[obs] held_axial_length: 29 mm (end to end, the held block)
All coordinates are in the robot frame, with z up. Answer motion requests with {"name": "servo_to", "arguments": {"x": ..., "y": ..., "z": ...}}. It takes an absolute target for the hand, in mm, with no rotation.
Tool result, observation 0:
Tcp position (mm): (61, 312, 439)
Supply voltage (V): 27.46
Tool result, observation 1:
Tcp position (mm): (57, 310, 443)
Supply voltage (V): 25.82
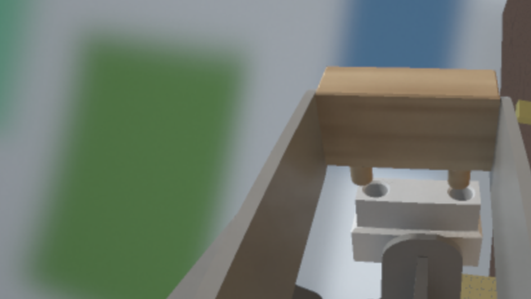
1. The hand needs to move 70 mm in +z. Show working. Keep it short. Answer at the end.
Now at (57, 310, 443)
Move by (0, 0, 70)
x: 57 + 0 = 57
y: 310 + 0 = 310
z: 443 + 70 = 513
Answer: {"name": "servo_to", "arguments": {"x": 57, "y": 310, "z": 513}}
